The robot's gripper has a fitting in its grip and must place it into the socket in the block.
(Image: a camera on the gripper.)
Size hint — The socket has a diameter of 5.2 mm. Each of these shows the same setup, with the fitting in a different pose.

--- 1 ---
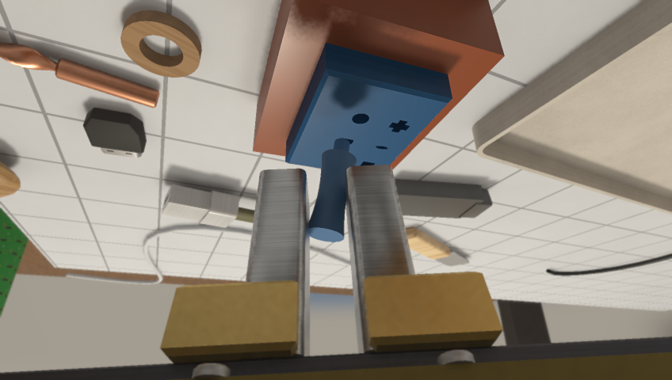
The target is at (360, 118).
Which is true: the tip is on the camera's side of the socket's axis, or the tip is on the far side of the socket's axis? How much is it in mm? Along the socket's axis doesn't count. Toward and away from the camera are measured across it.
0.7 mm to the camera's side
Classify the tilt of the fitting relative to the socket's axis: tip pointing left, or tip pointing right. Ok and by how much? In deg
10° right
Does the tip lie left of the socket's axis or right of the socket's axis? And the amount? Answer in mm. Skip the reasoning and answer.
5.7 mm left
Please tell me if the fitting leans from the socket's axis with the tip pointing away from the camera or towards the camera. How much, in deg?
1° away
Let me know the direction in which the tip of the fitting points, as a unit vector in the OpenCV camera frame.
[0.17, -0.88, 0.44]

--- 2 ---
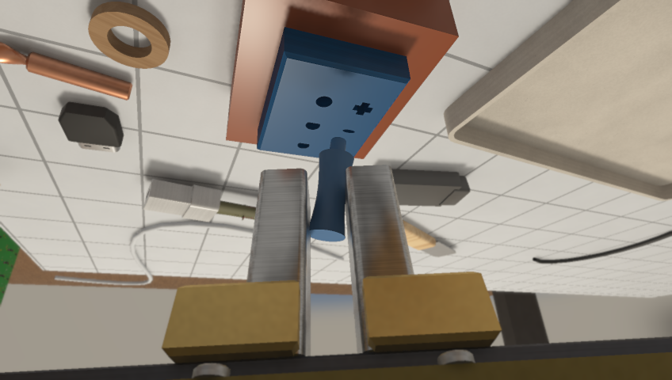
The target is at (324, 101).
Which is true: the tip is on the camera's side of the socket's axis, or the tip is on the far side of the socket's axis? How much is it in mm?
1.3 mm to the camera's side
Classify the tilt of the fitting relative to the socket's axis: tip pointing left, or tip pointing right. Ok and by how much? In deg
10° right
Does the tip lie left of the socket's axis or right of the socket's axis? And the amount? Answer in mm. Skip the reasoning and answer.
3.8 mm right
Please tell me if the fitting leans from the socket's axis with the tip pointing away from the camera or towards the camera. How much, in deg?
2° towards
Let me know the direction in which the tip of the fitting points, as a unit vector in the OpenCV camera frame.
[0.12, -0.91, 0.40]

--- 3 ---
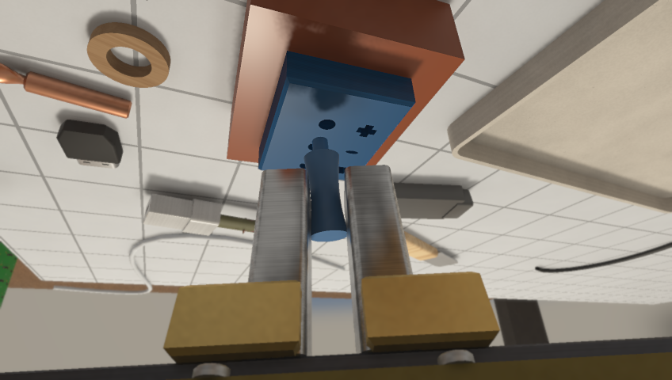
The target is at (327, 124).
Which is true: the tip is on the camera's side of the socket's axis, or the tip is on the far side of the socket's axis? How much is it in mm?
2.7 mm to the camera's side
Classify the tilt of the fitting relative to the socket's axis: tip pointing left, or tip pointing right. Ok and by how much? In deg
3° left
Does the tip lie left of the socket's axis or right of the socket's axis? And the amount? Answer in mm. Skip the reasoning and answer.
2.4 mm left
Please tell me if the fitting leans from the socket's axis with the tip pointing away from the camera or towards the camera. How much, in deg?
3° towards
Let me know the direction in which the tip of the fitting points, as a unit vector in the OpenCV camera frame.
[-0.10, -0.91, 0.40]
